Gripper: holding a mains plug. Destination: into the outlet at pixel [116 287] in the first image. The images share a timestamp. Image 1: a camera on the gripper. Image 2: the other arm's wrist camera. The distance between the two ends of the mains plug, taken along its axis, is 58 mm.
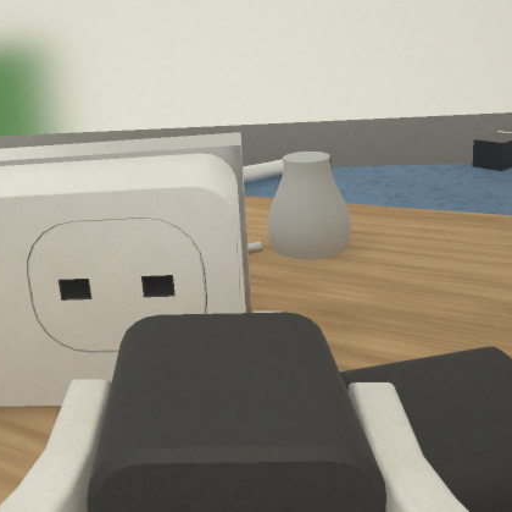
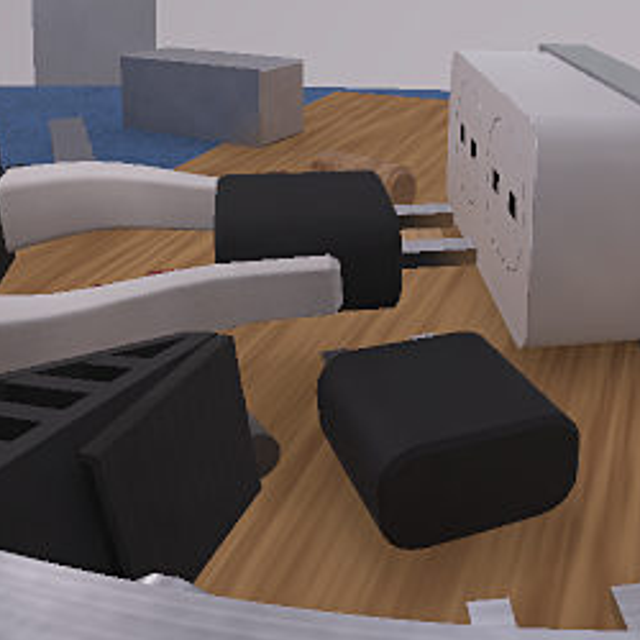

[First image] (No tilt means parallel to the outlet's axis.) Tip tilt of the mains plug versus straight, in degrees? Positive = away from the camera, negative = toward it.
+2.0°

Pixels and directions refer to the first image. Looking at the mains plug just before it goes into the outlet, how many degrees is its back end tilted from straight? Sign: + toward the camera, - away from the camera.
+2.0°

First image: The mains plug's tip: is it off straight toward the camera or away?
Away, by 2.0°.

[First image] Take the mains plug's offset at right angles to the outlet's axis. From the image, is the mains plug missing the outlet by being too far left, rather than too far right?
No

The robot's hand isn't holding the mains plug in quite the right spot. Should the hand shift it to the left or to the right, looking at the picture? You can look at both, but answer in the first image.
It should shift it to the left.

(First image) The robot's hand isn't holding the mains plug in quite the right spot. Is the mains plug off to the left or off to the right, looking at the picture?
It's off to the right.

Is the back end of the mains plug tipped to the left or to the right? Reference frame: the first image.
right

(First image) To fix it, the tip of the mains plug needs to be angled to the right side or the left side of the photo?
It needs to be angled to the right side.

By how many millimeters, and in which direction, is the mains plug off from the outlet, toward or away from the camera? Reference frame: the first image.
7.8 mm toward the camera

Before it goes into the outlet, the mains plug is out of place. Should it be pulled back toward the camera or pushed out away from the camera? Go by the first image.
Pushed out

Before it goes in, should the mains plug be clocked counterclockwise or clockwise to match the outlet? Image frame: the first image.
counterclockwise

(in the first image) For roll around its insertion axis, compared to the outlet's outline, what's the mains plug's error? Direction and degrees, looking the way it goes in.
Clockwise 3.2°

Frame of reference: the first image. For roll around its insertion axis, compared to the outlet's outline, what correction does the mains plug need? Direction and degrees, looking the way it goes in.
Counterclockwise 3.2°
